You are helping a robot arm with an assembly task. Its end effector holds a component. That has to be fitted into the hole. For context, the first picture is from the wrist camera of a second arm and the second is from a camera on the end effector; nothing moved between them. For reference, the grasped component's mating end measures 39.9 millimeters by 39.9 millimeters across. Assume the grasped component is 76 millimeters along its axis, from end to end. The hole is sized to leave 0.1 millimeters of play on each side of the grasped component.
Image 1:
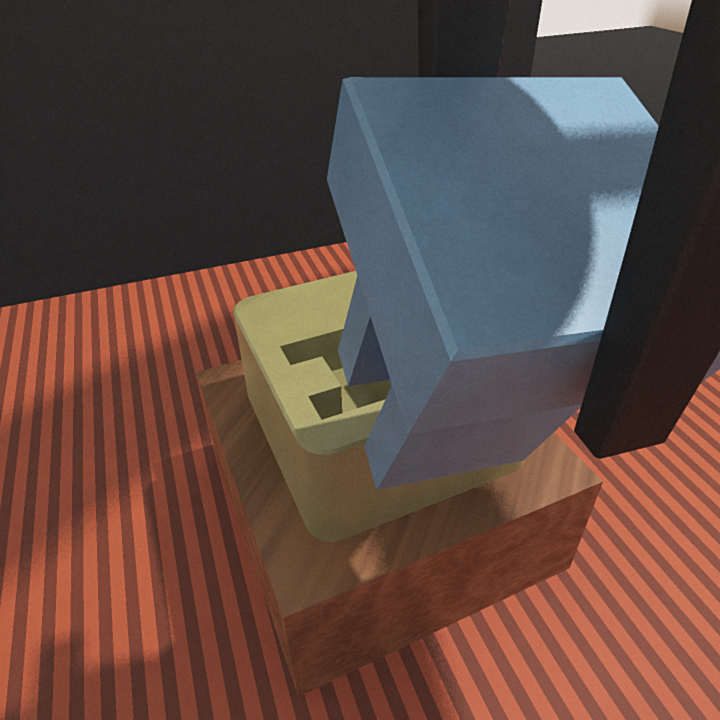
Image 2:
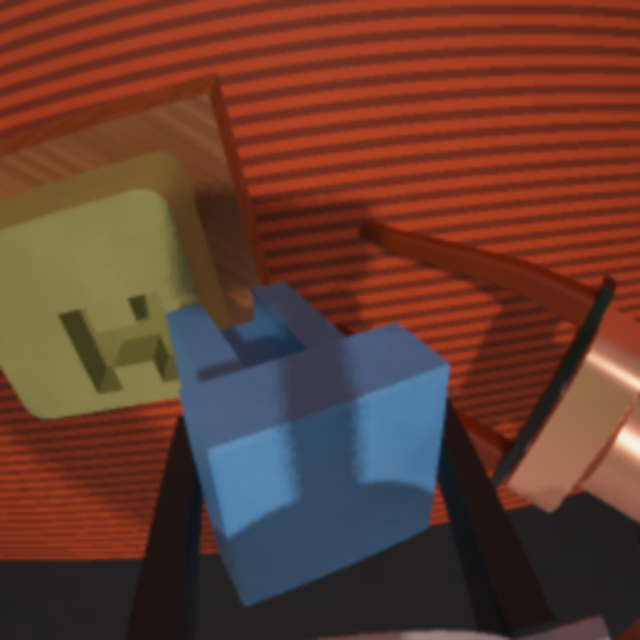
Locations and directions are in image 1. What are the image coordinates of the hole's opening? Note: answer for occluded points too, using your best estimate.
(355, 363)

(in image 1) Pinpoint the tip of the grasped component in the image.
(427, 405)

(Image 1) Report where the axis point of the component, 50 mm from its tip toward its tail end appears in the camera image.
(496, 288)

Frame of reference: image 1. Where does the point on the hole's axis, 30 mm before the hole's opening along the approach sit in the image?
(353, 287)

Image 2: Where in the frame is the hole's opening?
(125, 346)

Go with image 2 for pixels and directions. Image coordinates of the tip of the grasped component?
(232, 348)

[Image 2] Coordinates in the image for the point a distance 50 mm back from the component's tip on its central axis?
(295, 435)

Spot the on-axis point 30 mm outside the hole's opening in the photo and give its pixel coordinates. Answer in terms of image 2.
(109, 400)

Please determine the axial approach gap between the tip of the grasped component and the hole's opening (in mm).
17.1 mm

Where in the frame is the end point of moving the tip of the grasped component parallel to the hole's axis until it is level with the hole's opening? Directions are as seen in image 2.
(234, 320)

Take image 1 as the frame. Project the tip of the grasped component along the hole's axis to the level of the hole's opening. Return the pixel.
(423, 448)

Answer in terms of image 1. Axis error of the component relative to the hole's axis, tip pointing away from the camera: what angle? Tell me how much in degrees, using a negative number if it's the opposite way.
19

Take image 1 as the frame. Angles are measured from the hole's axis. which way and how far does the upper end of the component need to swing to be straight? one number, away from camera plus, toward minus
+19°

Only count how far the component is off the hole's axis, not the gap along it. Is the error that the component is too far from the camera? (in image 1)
No

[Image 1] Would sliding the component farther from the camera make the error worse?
No

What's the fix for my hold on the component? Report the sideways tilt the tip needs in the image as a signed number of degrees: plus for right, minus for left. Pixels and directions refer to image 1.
11°

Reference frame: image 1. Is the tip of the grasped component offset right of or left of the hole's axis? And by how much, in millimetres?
right, 21.6 mm

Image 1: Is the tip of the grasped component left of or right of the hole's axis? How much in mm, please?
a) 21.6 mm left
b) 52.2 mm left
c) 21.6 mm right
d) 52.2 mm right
c

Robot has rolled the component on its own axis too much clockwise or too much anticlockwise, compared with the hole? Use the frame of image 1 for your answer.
clockwise

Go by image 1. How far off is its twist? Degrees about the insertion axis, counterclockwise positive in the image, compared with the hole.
-8
